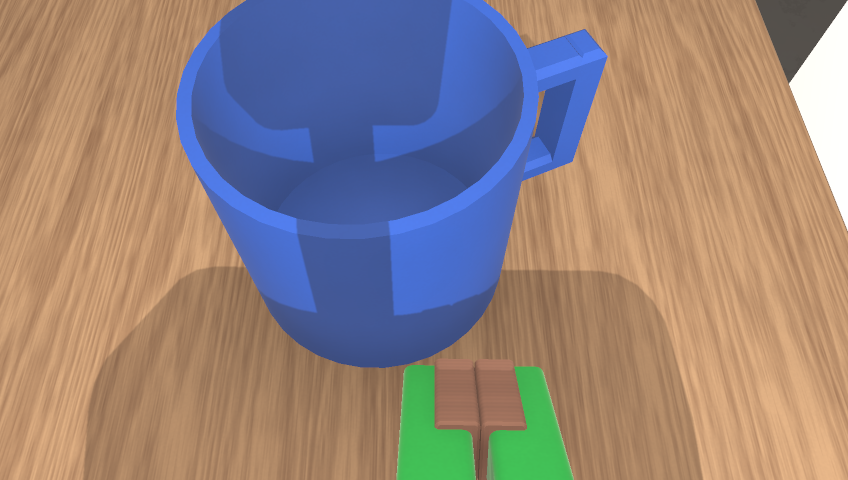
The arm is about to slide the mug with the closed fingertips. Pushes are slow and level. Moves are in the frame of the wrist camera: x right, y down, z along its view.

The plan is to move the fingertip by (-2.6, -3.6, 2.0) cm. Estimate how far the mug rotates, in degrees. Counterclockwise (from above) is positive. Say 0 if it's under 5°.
-14

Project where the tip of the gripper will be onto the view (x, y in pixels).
(362, 227)

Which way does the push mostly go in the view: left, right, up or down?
up

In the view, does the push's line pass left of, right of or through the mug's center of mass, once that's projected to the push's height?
Left of it

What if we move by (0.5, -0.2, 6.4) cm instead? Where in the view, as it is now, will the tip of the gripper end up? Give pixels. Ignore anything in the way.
(472, 334)

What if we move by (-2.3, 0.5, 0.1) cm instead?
(367, 409)
